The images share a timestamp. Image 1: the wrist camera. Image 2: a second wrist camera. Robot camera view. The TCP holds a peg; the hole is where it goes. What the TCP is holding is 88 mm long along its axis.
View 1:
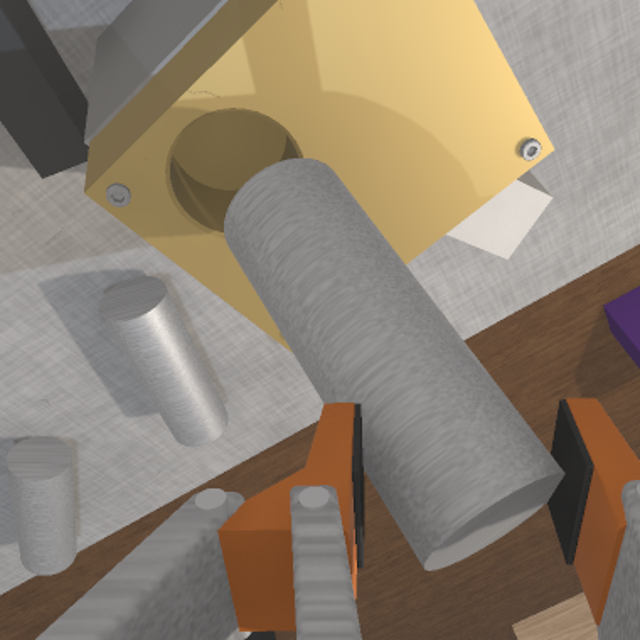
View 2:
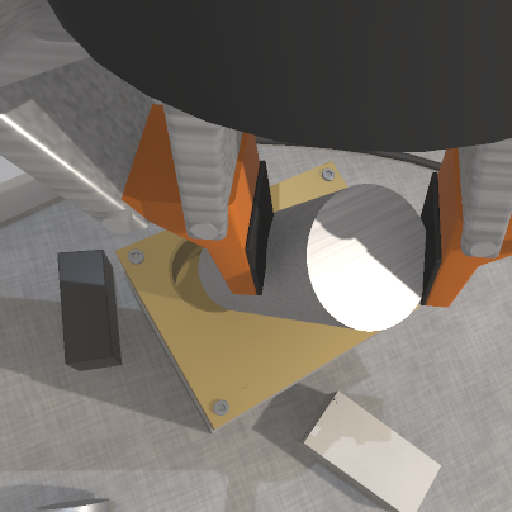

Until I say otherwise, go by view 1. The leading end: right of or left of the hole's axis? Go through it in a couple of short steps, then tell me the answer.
Leading end at [284, 214], hole at [237, 178]
Gap along the axis ≈ 14.7 mm
Pushed straight in, it lands at [276, 185]
Its miss has a component of 35.3 px right
Scale that way ≈ 3.98 px/mm
Offset = 35.3 / 3.98 = 8.9 mm
=> Right
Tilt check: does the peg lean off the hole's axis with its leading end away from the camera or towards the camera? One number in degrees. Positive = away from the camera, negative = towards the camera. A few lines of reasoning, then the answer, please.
Leading end at [284, 214]
50 mm back along its center line: [390, 368]
If it were straight, that would be at [325, 347]
The difference has a component of 48.1 px away from the camera
At about 3.69 px/mm, that's 48.1 / 3.69 = 13.0 mm
Its rear end leans asin(13.0 / 50) = 15° that way, so its leading end points towards the camera
=> -15
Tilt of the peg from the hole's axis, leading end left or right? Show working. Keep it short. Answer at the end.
Leading end at [284, 214]
50 mm back along its center line: [390, 368]
If it were straight, that would be at [325, 347]
The difference has a component of 62.3 px right
At about 5.02 px/mm, that's 62.3 / 5.02 = 12.4 mm
Its rear end leans asin(12.4 / 50) = 14° that way, so its leading end points left
=> Left
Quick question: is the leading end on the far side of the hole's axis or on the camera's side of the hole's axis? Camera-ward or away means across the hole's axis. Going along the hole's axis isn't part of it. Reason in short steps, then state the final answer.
View 1: leading end at [284, 214], hole at [237, 178]
View 2: leading end at [241, 268], hole at [216, 269]
Let g be the gap along the axis, d the offset away from view 1's camera, and s the offset to the right in view 1
s ≈ 8.9 mm
In view 1 it looks 9.8 mm out along the axis: 0.45 g + 0.89 d - 0.05 s = 9.8
In view 2 it looks 0.9 mm out along the axis: 0.31 g - 0.95 d + 0.03 s = 0.9
Solving: g = 14.6 mm, d = 4.1 mm
=> Far side
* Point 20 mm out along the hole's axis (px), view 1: [246, 219]
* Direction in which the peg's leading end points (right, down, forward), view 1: [-0.49, -0.76, 0.42]
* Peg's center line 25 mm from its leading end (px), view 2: [266, 266]
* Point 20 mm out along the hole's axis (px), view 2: [217, 251]
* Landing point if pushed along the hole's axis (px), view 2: [239, 280]
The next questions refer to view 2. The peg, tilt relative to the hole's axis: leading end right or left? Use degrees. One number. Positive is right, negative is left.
-16
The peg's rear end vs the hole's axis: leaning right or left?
Right
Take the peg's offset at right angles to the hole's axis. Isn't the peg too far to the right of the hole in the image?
Yes
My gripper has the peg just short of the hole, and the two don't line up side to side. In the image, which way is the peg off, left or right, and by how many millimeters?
Right, 9.3 mm
